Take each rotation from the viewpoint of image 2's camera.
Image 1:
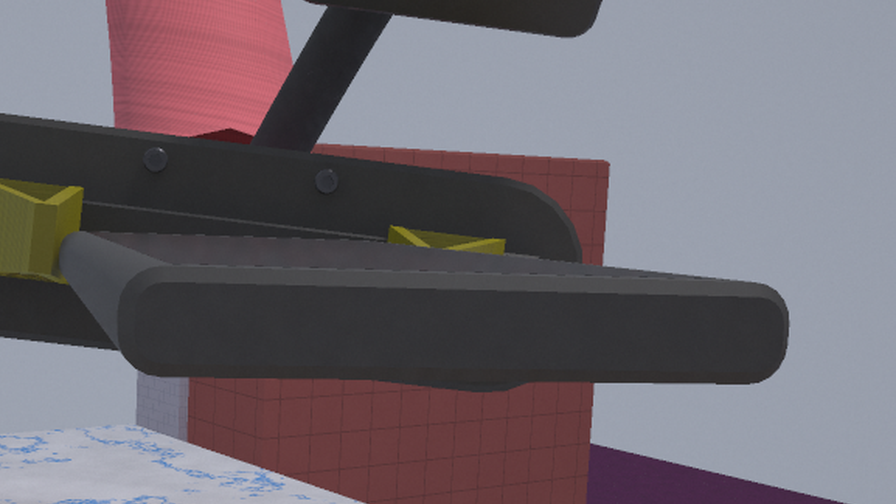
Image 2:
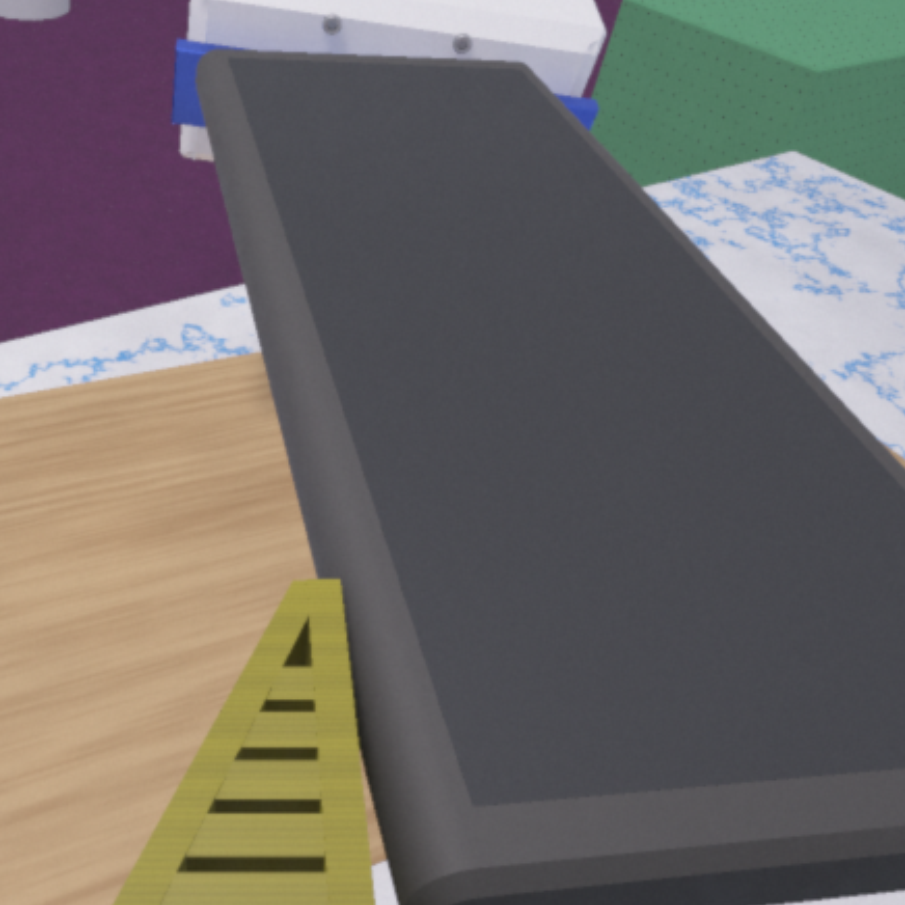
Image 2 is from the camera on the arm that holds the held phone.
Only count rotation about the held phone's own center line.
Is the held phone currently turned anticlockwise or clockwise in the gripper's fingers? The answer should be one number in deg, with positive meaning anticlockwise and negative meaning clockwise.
-5

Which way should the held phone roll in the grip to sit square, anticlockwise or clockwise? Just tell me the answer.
Anticlockwise

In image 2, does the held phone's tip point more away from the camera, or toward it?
Away
